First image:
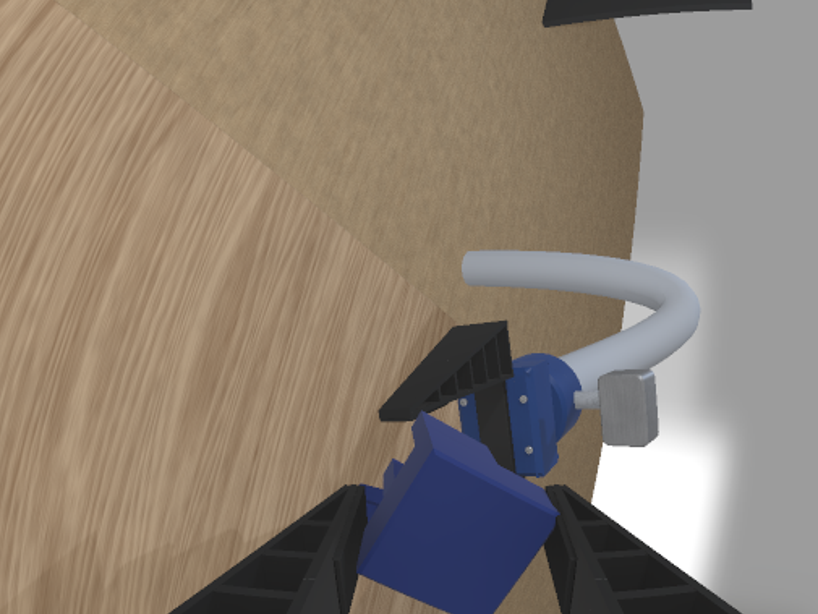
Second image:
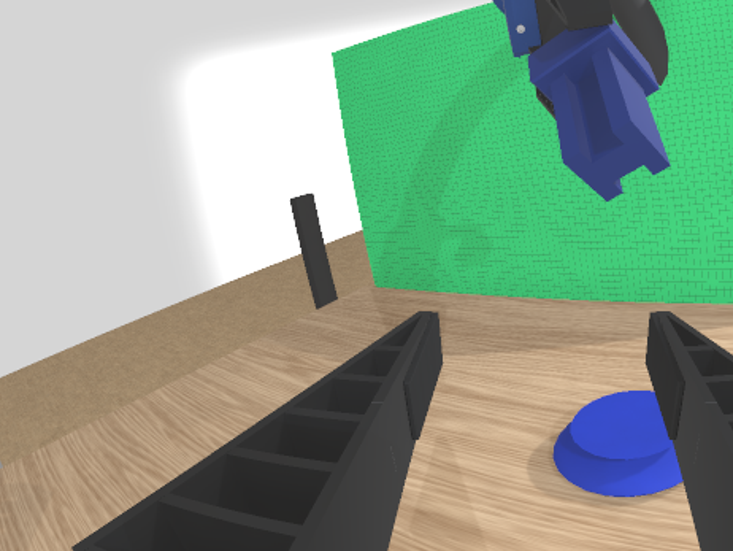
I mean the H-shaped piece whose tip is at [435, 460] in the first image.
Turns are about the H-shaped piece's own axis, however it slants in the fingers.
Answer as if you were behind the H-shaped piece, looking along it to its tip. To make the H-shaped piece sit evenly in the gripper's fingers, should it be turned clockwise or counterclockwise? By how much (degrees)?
counterclockwise, 31°

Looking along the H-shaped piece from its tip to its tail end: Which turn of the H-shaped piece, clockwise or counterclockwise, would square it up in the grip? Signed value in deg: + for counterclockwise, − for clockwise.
-31

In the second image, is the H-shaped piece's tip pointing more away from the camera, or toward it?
toward

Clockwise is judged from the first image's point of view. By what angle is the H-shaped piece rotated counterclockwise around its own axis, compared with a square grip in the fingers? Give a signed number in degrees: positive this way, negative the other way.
-31

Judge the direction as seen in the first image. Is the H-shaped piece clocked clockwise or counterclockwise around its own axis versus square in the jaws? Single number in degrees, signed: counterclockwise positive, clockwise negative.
-31
